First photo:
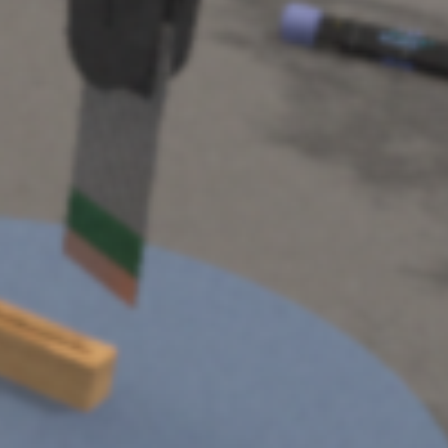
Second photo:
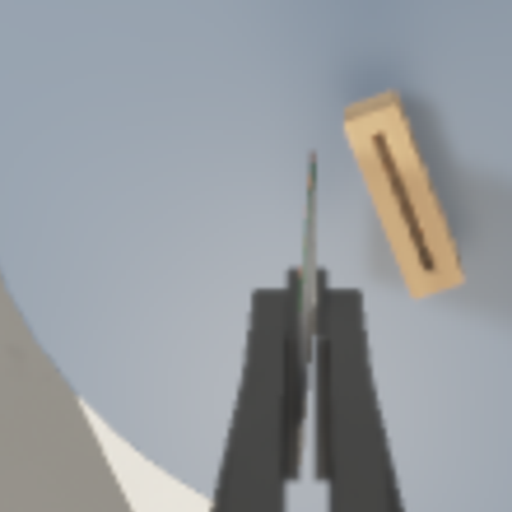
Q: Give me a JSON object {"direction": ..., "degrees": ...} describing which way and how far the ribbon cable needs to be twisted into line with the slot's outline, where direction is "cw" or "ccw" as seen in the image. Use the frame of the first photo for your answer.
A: {"direction": "ccw", "degrees": 25.6}
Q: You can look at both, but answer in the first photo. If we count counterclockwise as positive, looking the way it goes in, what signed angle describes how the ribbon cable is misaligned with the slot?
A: -25.6°
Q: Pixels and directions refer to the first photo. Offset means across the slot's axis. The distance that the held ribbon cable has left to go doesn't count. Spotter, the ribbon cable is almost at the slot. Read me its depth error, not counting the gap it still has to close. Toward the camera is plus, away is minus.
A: -7.4 mm
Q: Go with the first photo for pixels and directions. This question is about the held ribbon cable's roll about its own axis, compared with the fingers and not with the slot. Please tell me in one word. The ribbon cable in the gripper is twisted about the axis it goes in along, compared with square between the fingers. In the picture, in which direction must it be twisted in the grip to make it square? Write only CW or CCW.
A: CCW
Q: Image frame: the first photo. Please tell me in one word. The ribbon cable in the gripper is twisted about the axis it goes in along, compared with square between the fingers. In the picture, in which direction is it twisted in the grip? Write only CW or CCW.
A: CW
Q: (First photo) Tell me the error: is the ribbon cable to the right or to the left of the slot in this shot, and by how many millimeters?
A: To the right, 7.2 millimeters
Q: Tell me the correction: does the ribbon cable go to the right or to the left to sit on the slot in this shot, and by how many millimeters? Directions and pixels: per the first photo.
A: To the left, 7.2 millimeters
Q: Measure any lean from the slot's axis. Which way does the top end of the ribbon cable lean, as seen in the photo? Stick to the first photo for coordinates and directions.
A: Left
